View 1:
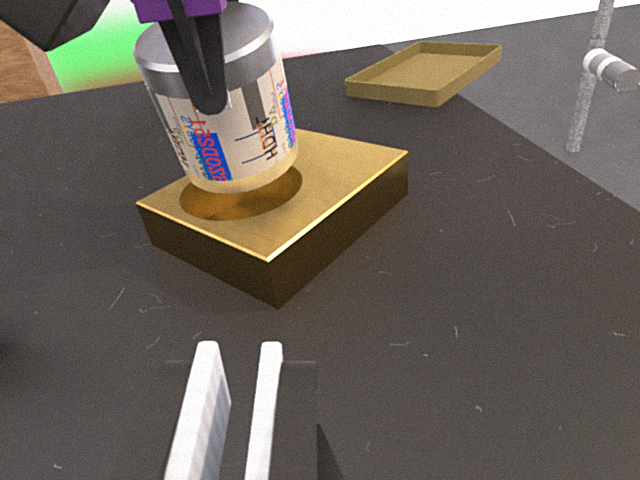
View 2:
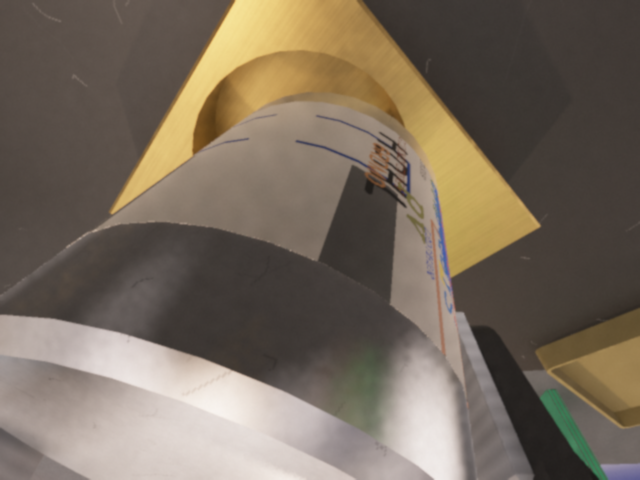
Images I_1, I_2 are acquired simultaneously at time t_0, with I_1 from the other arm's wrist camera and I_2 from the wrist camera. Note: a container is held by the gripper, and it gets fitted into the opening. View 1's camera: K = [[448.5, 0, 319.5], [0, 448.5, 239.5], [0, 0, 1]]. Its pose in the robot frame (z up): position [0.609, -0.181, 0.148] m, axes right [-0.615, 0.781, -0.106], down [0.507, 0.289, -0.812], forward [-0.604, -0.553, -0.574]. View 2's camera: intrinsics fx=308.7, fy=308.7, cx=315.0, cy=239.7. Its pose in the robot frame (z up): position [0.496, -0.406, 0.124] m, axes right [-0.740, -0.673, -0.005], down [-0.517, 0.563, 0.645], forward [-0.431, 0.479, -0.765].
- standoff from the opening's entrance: 15 mm
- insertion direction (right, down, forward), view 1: [0.11, 0.81, 0.57]
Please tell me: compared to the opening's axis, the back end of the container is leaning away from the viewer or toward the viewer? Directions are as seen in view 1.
toward
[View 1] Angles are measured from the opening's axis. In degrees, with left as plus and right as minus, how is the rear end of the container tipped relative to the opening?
+4°
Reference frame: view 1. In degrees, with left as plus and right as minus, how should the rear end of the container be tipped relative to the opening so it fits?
-4°
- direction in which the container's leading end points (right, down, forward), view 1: [0.12, 0.65, 0.75]
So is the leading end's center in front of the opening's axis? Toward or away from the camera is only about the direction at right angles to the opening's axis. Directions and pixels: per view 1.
no
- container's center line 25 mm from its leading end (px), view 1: (230, 118)
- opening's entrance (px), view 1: (241, 187)
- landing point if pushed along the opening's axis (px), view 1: (247, 180)
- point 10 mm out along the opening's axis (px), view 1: (237, 171)
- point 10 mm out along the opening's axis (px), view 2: (299, 188)
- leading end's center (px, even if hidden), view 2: (323, 206)
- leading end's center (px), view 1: (242, 156)
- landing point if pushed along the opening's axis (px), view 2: (322, 181)
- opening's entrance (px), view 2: (301, 172)
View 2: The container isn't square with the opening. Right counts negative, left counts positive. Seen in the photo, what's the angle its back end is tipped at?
14°
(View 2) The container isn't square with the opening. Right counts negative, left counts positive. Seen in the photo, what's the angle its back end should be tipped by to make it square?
-14°
